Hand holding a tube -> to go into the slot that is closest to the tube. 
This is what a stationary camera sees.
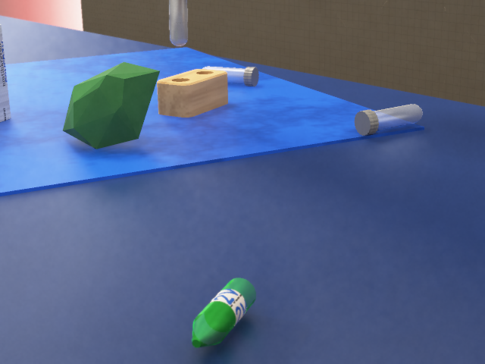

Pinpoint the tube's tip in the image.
(179, 46)
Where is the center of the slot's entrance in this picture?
(180, 80)
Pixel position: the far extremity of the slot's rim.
(180, 78)
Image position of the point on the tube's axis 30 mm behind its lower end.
(178, 3)
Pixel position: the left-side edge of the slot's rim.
(171, 80)
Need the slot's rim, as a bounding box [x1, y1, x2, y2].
[171, 78, 189, 81]
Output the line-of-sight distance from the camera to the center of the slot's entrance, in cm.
64.1 cm
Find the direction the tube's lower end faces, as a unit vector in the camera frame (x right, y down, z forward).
[0.00, 0.96, 0.27]
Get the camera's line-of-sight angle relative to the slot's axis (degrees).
79.3°
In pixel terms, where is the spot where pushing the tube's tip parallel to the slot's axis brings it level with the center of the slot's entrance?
(180, 82)
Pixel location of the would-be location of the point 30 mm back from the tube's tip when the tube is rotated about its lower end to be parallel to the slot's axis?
(177, 3)
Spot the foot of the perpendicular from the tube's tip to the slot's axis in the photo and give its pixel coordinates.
(179, 44)
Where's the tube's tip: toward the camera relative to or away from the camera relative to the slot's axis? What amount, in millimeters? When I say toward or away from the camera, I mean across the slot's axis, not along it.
Hard to tell from this view: somewhere between 11.0 mm toward and 6.0 mm away. A closer look or another angle would help.
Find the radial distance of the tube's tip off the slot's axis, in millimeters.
7.7 mm
